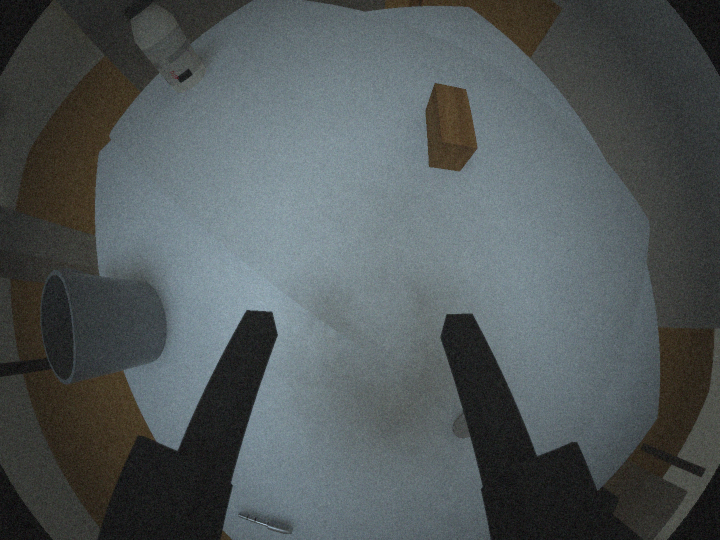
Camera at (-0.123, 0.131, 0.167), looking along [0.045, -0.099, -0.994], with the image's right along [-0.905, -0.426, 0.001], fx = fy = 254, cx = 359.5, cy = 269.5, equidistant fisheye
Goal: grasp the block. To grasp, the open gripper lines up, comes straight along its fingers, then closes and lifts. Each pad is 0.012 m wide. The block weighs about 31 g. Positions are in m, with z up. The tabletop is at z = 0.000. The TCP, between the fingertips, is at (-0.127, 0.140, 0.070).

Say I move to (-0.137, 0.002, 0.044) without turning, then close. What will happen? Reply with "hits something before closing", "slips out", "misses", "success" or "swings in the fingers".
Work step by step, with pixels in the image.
Open fingertips: (416, 113) and (506, 128)
Their height above the table: 0.044 m
Way in: clear.
Between the pads: nothing. They close 0.007 m short of it.
Answer: misses

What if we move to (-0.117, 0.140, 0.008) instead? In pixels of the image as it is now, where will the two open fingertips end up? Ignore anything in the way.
(295, 305) and (397, 307)

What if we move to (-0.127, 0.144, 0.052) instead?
(286, 324) and (426, 326)

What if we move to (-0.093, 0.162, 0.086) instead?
(172, 330) and (335, 347)

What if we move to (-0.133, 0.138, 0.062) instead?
(298, 321) and (450, 322)
